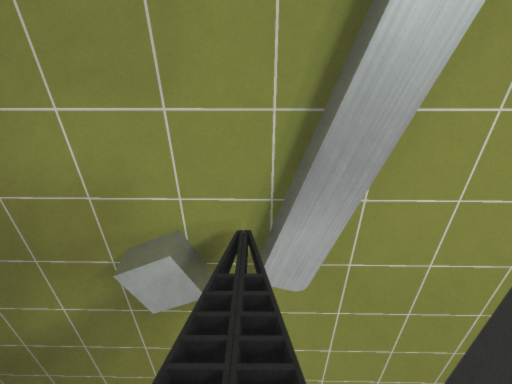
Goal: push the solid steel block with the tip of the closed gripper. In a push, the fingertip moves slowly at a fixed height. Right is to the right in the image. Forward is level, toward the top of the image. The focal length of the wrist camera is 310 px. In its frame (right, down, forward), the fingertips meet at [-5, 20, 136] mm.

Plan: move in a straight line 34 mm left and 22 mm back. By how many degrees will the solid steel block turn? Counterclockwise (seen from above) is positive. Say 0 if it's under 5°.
0

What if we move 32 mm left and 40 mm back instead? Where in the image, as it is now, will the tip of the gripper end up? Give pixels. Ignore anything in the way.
[184, 294]
